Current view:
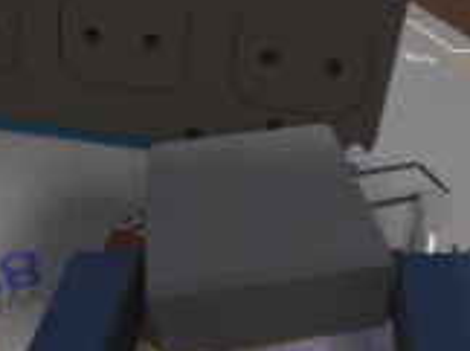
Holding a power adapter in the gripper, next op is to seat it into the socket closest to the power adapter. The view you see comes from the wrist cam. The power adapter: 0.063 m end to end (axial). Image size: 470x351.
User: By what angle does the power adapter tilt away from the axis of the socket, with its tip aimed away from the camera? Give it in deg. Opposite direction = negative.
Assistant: 4

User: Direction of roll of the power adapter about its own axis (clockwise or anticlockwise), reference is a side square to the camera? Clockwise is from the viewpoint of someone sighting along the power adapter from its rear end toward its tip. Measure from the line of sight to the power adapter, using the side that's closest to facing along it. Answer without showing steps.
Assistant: clockwise

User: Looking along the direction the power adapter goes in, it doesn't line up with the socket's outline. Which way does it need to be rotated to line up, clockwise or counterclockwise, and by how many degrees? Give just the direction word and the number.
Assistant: clockwise 10

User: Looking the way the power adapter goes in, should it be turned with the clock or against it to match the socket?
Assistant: With it

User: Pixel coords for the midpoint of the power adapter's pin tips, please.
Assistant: (234, 129)

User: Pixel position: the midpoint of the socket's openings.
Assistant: (301, 63)

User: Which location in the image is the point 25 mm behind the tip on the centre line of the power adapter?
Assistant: (246, 185)

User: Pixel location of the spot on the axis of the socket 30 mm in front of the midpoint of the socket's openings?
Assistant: (295, 108)

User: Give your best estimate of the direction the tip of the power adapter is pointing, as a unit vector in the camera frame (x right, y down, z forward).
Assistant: [-0.23, -0.56, 0.79]

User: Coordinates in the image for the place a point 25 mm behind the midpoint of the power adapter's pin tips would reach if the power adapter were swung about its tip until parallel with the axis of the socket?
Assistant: (217, 188)

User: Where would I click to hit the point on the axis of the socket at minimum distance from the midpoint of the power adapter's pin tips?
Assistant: (291, 136)

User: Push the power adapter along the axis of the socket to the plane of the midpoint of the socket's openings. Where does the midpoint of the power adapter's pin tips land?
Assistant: (255, 58)
